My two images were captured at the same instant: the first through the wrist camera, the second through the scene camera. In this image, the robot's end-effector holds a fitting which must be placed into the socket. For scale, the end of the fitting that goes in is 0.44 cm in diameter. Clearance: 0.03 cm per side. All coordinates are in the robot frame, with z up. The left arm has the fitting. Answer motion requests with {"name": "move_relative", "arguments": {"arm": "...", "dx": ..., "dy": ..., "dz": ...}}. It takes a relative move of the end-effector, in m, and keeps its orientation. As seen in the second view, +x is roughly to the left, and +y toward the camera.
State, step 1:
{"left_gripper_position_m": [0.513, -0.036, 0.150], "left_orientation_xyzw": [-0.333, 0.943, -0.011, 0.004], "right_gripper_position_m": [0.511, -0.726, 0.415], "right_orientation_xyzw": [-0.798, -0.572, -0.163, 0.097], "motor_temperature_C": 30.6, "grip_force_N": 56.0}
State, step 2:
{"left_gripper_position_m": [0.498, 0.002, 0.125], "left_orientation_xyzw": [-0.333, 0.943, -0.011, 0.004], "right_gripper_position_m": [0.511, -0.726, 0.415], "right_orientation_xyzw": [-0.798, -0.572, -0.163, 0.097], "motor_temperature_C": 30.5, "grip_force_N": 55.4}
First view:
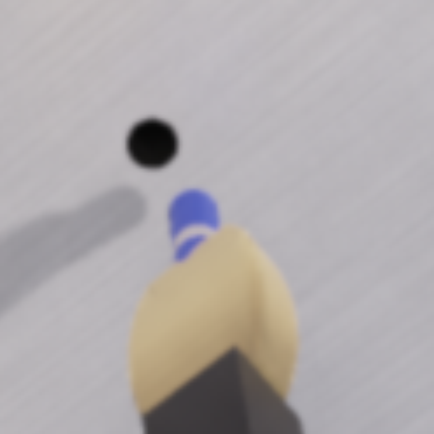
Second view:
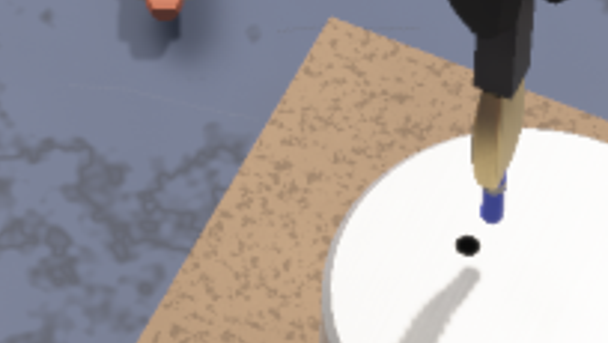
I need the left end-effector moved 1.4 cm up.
{"name": "move_relative", "arguments": {"arm": "left", "dx": 0.000, "dy": 0.000, "dz": 0.014}}

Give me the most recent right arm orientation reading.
[-0.798, -0.572, -0.163, 0.097]

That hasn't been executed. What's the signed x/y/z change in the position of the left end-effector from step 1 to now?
[-0.015, 0.038, -0.025]

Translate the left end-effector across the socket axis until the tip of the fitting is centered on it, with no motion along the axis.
{"name": "move_relative", "arguments": {"arm": "left", "dx": 0.004, "dy": 0.000, "dz": 0.000}}
